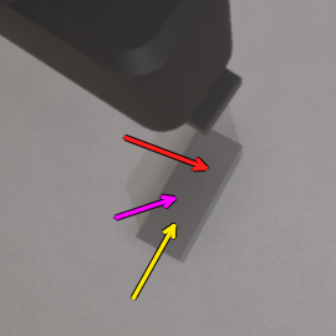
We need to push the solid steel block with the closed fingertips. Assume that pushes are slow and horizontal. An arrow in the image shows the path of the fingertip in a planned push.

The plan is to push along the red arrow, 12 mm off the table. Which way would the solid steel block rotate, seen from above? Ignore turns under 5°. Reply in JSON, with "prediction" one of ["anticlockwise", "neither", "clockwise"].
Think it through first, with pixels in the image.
The push goes from (125, 137) to (205, 167).
In the image, it goes mostly right.
The center of mass is at (191, 193).
The push's line passes above the center of mass.
Pushing right, above the center of mass, turns it clockwise.
Answer: {"prediction": "clockwise"}
